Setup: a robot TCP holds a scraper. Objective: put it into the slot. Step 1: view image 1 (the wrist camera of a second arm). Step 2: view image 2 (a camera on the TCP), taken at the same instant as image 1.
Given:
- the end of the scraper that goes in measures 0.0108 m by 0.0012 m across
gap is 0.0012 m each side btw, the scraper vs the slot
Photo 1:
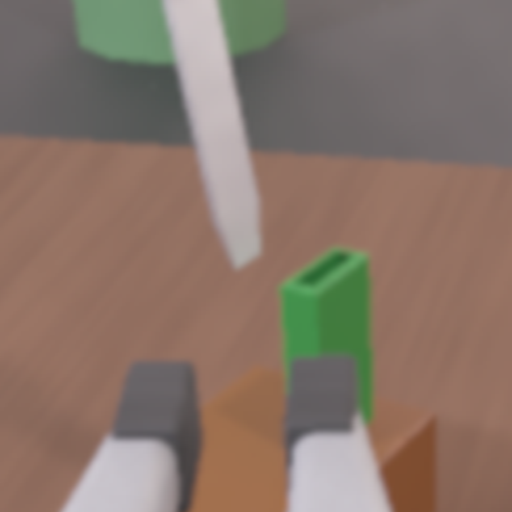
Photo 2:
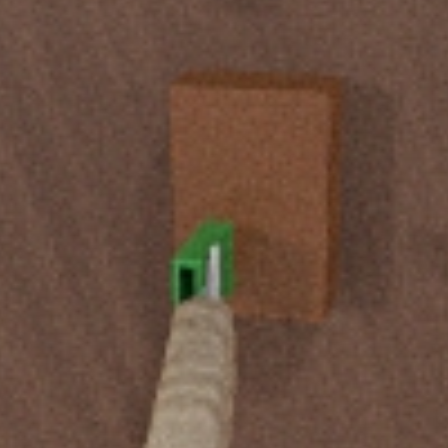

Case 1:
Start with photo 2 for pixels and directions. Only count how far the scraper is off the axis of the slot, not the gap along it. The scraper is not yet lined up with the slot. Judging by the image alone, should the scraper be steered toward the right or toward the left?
Toward the left

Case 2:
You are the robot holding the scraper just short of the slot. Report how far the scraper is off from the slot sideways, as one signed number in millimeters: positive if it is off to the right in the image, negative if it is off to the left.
+8.1 mm

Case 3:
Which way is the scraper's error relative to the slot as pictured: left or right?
Right

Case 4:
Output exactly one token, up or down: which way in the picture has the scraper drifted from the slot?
up

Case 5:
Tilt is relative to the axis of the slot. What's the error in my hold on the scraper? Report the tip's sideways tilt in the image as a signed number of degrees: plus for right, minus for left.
-11°
